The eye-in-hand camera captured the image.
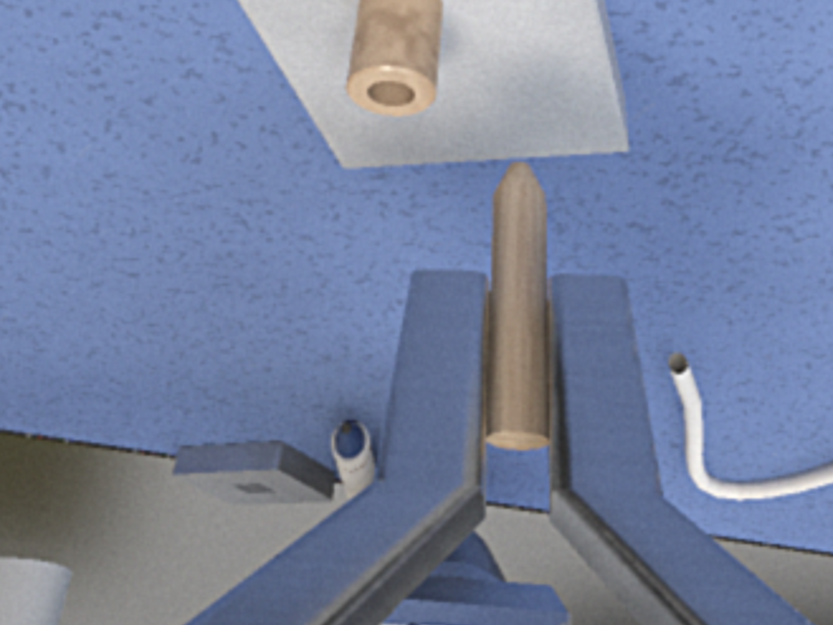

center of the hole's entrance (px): [391, 93]
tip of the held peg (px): [519, 166]
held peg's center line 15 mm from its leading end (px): [518, 291]
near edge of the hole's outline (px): [390, 80]
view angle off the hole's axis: 60°
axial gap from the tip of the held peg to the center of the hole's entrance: 12.5 mm
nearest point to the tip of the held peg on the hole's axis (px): [381, 179]
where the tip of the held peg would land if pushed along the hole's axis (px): [520, 78]

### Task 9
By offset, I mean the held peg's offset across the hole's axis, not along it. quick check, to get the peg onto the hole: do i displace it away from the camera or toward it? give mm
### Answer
away from the camera, 6.1 mm
